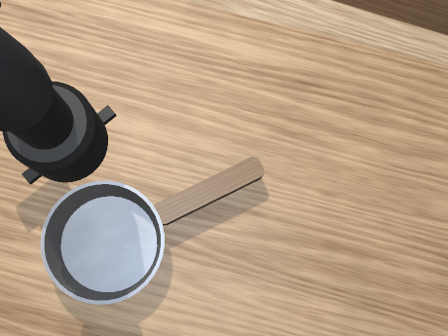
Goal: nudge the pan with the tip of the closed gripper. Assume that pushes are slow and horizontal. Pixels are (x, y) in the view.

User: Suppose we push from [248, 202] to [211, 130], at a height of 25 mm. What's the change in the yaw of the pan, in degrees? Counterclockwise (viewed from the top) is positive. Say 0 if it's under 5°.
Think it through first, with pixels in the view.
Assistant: In the view, it goes mostly up.
The center of mass is at [117, 238].
The push's line passes right of the center of mass.
Pushing up, right of the center of mass, turns it counterclockwise.
Answer: 27
